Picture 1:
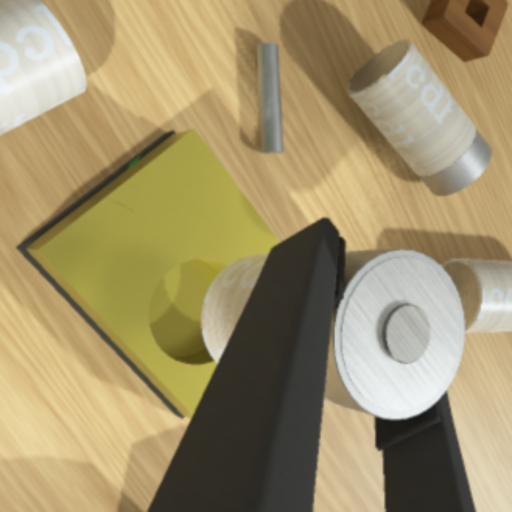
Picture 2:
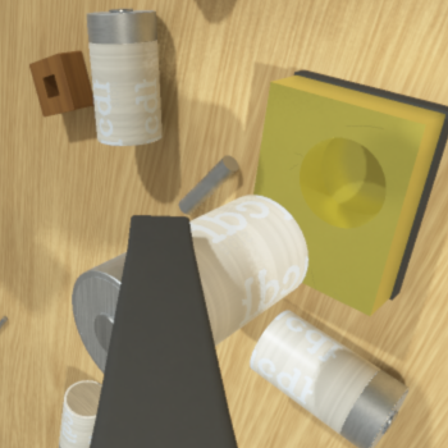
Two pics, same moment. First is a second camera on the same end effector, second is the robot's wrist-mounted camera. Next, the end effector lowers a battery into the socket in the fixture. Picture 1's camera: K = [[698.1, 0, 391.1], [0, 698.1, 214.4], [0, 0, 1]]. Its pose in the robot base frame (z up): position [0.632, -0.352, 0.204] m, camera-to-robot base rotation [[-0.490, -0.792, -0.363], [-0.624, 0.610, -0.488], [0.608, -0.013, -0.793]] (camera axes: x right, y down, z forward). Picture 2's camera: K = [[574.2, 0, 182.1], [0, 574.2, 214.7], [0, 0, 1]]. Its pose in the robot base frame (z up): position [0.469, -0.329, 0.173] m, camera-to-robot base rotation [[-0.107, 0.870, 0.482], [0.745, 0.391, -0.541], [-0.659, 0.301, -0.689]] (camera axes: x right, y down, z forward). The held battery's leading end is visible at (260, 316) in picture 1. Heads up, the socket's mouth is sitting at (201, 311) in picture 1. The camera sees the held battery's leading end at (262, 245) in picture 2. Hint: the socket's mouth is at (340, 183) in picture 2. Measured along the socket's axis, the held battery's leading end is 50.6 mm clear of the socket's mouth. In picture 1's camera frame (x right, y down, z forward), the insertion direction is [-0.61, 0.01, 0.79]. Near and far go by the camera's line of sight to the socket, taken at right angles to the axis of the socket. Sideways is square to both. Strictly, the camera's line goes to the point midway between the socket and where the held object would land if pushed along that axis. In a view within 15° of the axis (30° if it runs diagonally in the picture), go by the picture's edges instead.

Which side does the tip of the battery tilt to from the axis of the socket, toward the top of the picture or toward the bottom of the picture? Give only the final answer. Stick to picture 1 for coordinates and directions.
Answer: down
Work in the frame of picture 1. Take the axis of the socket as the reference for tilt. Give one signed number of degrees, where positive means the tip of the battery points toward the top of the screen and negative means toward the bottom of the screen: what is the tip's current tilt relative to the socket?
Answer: -3
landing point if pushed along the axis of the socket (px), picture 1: (188, 300)
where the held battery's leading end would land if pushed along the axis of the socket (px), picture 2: (339, 199)
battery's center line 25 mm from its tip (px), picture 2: (210, 276)
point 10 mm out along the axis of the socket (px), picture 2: (327, 191)
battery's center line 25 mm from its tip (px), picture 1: (309, 321)
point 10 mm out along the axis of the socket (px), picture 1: (214, 314)
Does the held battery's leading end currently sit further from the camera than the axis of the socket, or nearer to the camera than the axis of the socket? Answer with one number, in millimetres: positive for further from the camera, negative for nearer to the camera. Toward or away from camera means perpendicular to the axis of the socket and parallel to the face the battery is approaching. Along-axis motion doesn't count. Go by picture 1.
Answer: -6
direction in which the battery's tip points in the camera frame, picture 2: [0.69, -0.32, 0.65]
